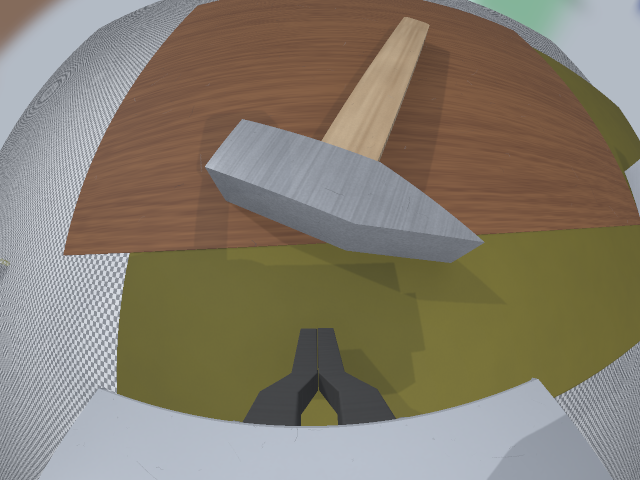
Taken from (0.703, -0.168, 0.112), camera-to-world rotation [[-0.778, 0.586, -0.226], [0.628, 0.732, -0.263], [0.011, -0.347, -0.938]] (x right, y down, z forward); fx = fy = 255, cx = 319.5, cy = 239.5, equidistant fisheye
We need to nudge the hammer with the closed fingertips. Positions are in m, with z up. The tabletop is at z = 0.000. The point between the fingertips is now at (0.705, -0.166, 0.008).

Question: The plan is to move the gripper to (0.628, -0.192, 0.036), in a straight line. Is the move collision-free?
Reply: No.

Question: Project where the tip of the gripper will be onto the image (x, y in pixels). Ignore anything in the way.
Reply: (423, 154)

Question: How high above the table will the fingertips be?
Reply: 0.036 m
